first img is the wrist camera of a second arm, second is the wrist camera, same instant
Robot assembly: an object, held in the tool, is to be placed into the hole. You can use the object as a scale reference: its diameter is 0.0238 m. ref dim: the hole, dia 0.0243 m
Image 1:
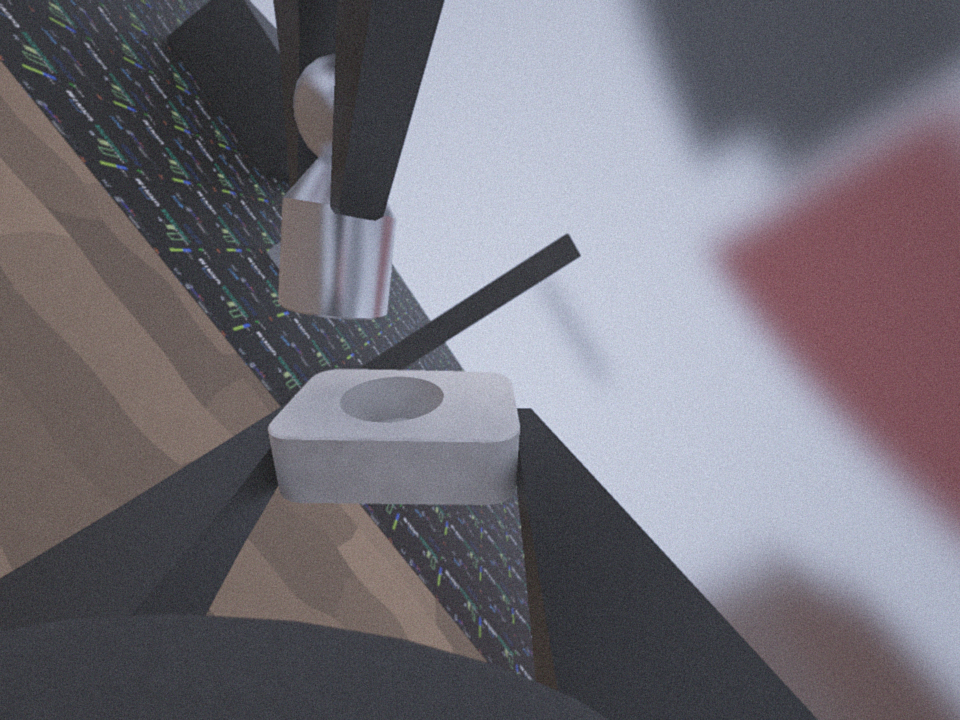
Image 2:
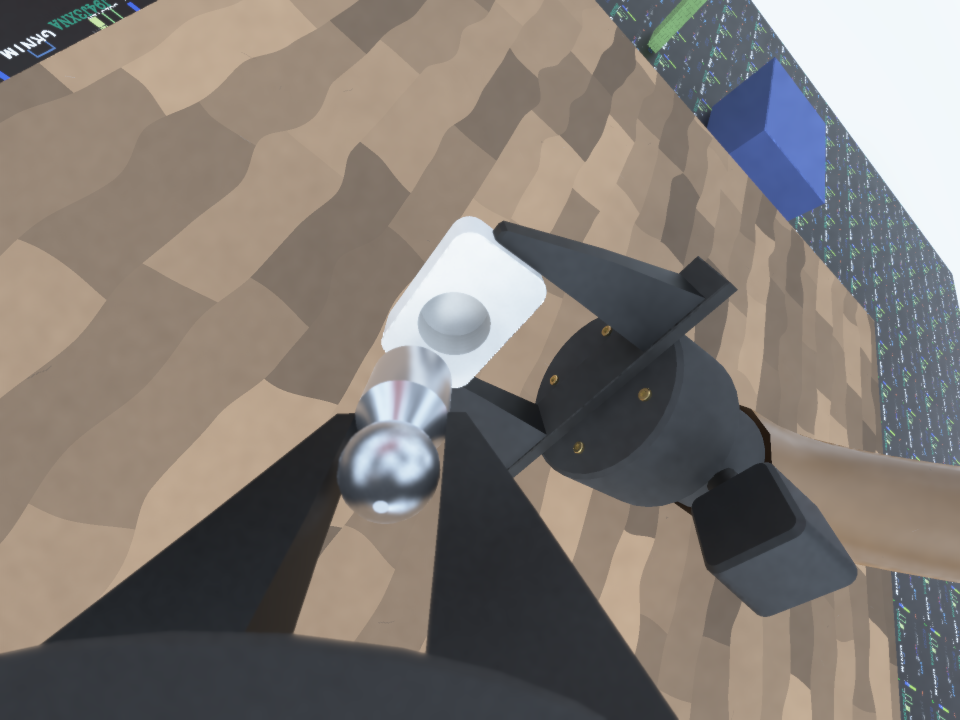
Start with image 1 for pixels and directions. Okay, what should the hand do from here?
Tilt the object's back end 10° left and 4° toward the camera, pivoting on its leading end. Move the object 12 mm right and 9 mm toward the camera. Then guide it straight in.
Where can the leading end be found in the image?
[334, 308]
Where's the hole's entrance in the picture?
[393, 396]
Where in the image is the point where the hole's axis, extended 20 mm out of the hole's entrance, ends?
[388, 316]
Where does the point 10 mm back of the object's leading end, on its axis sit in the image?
[337, 265]
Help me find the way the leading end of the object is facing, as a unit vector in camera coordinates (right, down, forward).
[-0.16, 0.96, 0.25]
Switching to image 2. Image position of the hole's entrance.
[454, 325]
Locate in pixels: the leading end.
[412, 380]
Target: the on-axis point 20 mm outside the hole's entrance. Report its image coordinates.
[453, 360]
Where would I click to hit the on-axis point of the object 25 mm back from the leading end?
[400, 427]
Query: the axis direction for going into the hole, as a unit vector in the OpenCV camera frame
[-0.05, -0.58, 0.81]
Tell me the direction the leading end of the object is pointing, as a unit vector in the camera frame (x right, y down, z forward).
[-0.04, -0.42, 0.91]
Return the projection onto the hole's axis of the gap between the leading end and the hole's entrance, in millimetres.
20 mm
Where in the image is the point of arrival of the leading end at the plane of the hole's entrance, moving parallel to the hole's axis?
[417, 344]
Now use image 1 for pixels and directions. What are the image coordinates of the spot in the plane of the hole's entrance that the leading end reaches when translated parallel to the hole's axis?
[343, 386]
